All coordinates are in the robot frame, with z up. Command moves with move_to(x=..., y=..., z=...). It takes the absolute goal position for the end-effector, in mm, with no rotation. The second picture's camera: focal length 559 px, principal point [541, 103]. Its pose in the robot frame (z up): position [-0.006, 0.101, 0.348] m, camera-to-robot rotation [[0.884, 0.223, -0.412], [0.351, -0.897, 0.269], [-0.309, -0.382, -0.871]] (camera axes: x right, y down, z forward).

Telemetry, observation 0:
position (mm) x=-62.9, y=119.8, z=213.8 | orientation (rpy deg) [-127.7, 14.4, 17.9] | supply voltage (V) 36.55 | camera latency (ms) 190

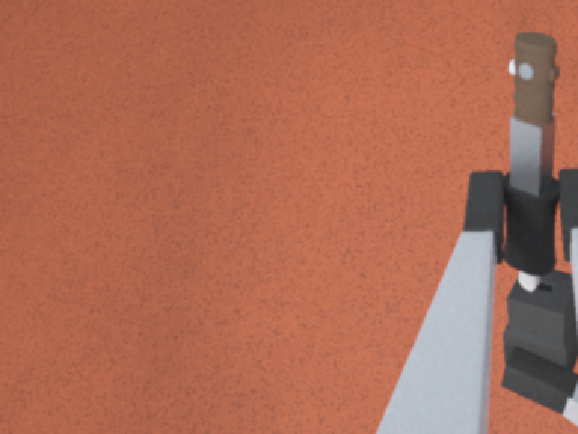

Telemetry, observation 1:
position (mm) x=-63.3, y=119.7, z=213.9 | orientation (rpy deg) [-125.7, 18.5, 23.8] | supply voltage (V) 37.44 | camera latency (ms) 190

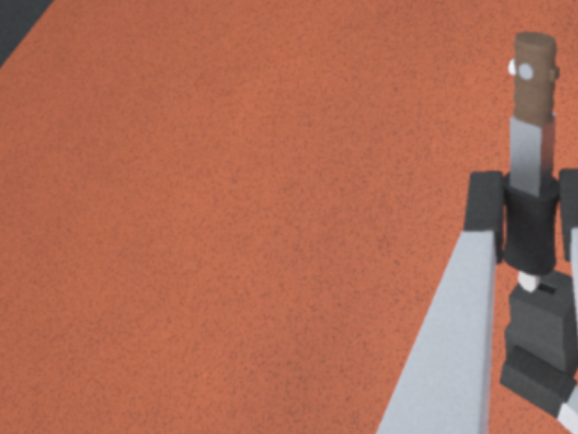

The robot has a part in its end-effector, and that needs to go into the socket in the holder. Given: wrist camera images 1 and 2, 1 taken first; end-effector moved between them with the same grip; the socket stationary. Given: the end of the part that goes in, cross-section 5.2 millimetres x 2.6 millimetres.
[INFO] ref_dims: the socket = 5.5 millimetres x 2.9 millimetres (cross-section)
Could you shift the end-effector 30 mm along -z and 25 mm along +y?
move_to(x=-63.3, y=144.7, z=183.9)
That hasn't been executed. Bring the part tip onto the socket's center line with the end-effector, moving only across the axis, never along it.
move_to(x=-62.4, y=126.9, z=208.0)
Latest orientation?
[-125.7, 18.5, 23.8]
